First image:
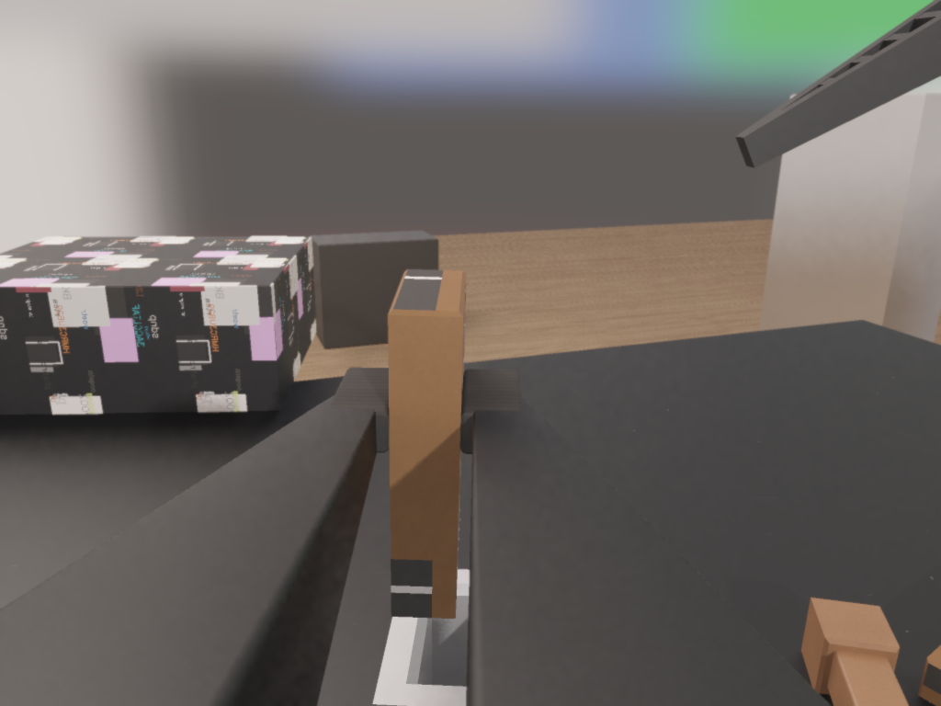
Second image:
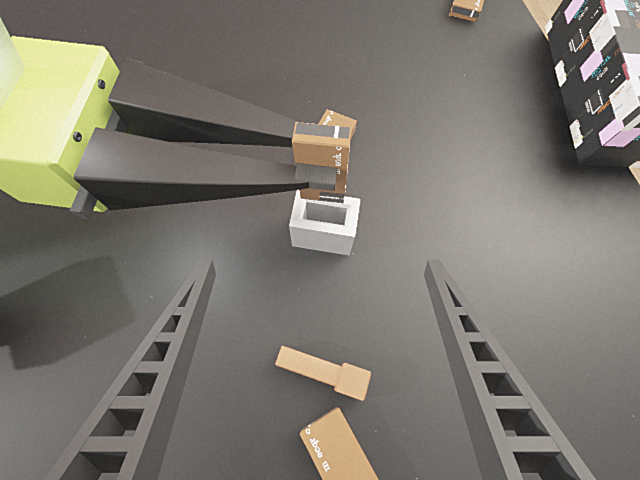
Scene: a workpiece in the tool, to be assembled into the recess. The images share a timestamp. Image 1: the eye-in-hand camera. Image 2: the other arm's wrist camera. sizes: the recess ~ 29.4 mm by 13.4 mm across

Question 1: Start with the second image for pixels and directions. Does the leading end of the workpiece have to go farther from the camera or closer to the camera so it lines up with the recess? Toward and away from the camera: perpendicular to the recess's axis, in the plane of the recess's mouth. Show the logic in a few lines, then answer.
The second image: bottom at (323, 193), recess at (325, 212)
The first image: bottom at (428, 574), recess at (455, 629)
Let g be the gap along the axis, d the offset away from the second image's camera, and s the offset to the right in the second image
s ≈ -2.2 mm
In the second image it looks 12.2 mm out along the axis: 0.44 g + 0.9 d + 0.01 s = 12.2
In the first image it looks 10.8 mm out along the axis: 0.78 g - 0.02 d + 0.62 s = 10.8
Solving: g = 15.7 mm, d = 5.9 mm
Answer: Closer
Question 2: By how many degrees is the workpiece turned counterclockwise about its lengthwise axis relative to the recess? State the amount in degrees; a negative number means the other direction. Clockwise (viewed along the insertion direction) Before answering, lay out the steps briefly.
Across its bottom, its midline runs from (303, 191) to (343, 195)
Matched to the recess, that would run from (303, 190) to (343, 196)
So it's rolled about 2° counterclockwise
Answer: 2
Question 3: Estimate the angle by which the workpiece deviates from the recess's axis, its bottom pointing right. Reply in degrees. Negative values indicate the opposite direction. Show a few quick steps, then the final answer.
Bottom at (323, 193)
50 mm back along its center line: (322, 147)
If it were straight, that would be at (326, 146)
The difference has a component of 3.7 px left
At about 1.91 px/mm, that's 3.7 / 1.91 = 1.9 mm
Its back end leans asin(1.9 / 50) = 2° that way, so its bottom points right
Answer: 2
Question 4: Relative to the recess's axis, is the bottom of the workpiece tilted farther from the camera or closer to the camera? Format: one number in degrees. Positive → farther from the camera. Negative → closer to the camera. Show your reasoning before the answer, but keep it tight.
If it were straight, the workpiece would be seen about 29° from end-on
It's seen about 28° from end-on
Its back end leans 29 - 28 = 1° closer to the camera, so its bottom points farther from the camera
Answer: 1
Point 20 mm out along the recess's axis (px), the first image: (456, 550)
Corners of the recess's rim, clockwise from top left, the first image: (431, 587), (488, 589), (484, 680), (417, 677)
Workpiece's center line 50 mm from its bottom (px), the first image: (430, 348)
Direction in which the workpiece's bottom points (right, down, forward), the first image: [-0.03, 0.94, 0.35]
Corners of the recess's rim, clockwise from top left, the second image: (305, 200), (347, 207), (345, 224), (302, 217)
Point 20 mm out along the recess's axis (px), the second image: (326, 198)
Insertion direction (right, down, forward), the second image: [-0.02, 0.37, 0.93]
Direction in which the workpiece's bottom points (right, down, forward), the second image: [0.02, 0.36, 0.93]
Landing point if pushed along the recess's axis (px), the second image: (322, 204)
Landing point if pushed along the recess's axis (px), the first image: (428, 637)
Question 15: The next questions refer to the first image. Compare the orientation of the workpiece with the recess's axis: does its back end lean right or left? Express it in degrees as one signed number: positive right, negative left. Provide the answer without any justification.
1
